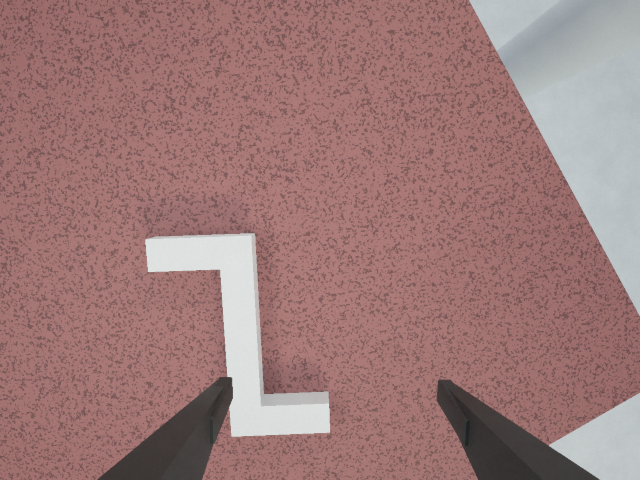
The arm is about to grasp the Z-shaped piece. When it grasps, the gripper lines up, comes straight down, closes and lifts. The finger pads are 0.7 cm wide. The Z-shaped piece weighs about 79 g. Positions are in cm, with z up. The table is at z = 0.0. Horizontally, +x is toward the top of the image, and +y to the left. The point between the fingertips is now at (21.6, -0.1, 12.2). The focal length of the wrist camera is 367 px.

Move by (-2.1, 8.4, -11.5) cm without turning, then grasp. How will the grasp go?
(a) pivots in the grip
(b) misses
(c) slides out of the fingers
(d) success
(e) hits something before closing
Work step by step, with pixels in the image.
Open fingertips: (152, 332) and (267, 334)
Their height above the table: 0.7 cm
Way in: clear.
The fingers overlap it by 1.0 cm from their tips.
Width at the pads: 2.2 cm
Once gripped, the pads press on it head-on.
Weight: about 79 g
Center of mass: (243, 335), 0.1 cm horizontally from the middle of where it's gripped
The pads can hold that.
Answer: d
